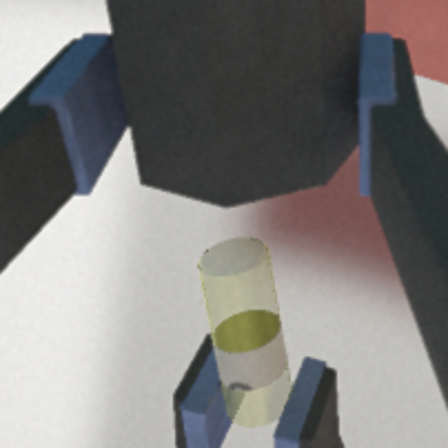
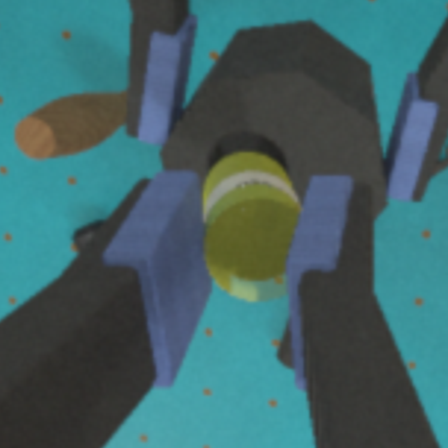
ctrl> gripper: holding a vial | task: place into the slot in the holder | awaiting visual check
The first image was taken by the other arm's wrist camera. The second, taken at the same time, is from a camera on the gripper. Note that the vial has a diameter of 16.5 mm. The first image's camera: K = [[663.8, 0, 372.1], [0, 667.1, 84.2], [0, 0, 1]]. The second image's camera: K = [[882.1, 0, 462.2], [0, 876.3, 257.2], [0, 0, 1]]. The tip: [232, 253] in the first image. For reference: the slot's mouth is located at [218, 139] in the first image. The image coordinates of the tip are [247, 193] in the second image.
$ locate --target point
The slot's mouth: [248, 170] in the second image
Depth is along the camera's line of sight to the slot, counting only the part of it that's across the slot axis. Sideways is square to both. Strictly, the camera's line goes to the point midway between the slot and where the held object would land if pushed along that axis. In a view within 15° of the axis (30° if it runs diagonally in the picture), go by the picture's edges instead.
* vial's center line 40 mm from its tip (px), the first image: [259, 396]
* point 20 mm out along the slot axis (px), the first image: [227, 212]
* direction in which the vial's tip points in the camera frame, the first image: [-0.11, -0.96, -0.27]
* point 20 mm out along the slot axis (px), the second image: [238, 203]
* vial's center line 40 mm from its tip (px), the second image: [260, 247]
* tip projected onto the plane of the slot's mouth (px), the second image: [260, 148]
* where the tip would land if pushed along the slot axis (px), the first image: [220, 153]

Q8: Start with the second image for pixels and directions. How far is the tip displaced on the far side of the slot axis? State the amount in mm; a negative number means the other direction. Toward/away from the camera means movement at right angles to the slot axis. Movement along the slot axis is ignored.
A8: -5.9

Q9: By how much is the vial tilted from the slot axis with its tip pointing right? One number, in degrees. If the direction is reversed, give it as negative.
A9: -5.5

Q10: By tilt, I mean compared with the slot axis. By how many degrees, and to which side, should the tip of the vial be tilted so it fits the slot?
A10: 5.5° to the right

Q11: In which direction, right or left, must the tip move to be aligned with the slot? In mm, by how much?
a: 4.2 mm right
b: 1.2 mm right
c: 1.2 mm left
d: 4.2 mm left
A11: c

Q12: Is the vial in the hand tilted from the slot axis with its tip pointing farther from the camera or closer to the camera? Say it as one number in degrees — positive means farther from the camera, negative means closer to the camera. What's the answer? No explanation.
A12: 11.4

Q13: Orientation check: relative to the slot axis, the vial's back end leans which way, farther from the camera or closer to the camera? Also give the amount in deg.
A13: closer, 11.4°
